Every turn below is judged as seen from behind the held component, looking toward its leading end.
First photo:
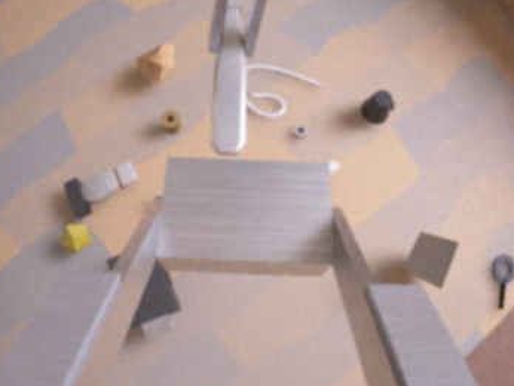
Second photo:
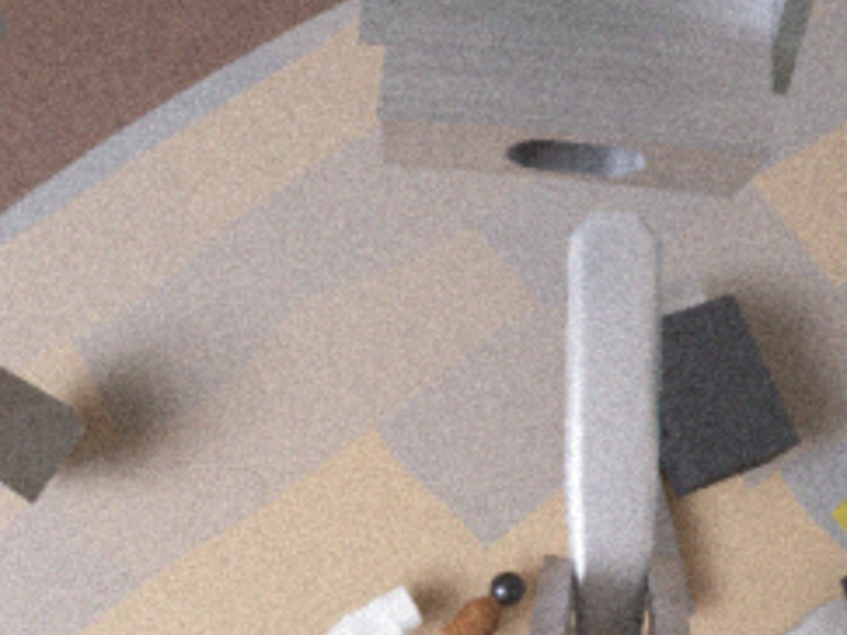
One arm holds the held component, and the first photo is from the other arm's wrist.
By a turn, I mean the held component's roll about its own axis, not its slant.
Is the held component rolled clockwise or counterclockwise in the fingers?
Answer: Clockwise

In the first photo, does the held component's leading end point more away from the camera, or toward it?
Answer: Toward
